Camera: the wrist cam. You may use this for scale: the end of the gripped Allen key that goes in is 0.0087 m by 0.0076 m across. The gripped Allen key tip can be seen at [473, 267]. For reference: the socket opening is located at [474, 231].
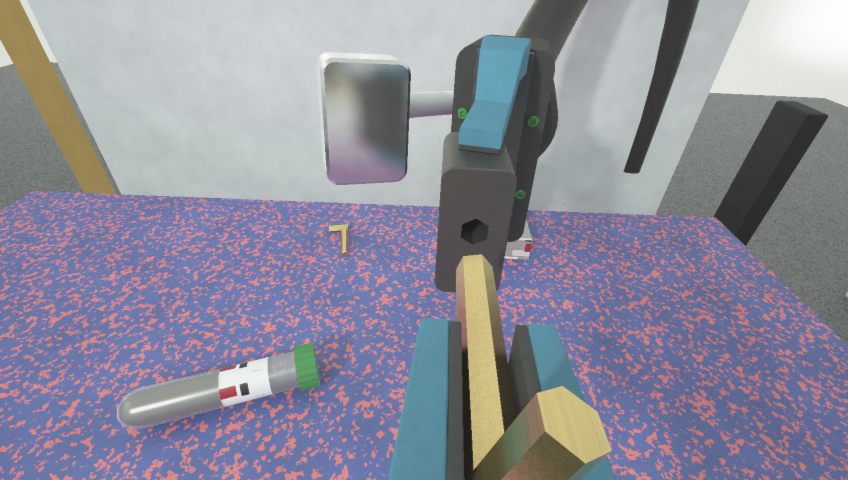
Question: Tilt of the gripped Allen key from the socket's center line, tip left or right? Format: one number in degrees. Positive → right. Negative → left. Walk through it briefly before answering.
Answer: Tip at [473, 267]
30 mm back along its center line: [482, 366]
If it were straight, that would be at [481, 368]
The difference has a component of 1.3 px right
At about 5.78 px/mm, that's 1.3 / 5.78 = 0.2 mm
Its rear end leans asin(0.2 / 30) = 0° that way
Answer: 0

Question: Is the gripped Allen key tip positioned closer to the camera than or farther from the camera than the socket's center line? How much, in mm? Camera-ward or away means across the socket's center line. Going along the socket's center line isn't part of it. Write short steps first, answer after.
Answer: Tip at [473, 267], socket at [474, 231]
Gap along the axis ≈ 22.4 mm
Pushed straight in, it lands at [470, 221]
Its miss has a component of 10.8 px closer to the camera
Scale that way ≈ 2.98 px/mm
Offset = 10.8 / 2.98 = 3.6 mm
Answer: 3.6 mm closer

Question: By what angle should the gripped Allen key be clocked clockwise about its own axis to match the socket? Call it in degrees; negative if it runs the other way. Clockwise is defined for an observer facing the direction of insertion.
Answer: -19

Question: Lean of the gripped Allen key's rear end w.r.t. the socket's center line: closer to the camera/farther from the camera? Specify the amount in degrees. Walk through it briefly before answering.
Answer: If it were straight, the gripped Allen key would be seen about 36° from end-on
It's seen about 35° from end-on
Its rear end leans 36 - 35 = 1° closer to the camera, so its tip points farther from the camera
Answer: 1° closer
